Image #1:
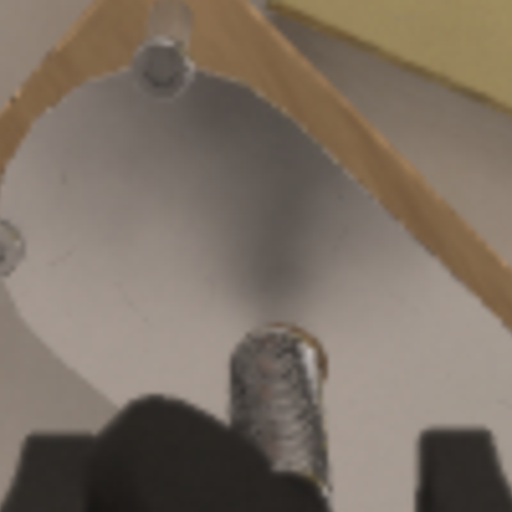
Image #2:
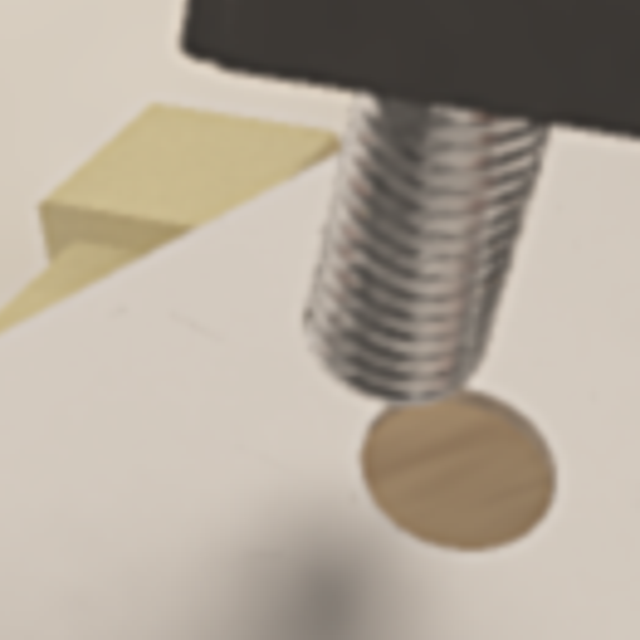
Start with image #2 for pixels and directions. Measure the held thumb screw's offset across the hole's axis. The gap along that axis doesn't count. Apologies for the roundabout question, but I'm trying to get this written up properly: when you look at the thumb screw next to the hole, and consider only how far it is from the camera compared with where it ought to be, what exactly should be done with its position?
Move it farther from the camera
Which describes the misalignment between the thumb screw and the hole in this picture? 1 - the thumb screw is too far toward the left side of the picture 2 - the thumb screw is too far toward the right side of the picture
1
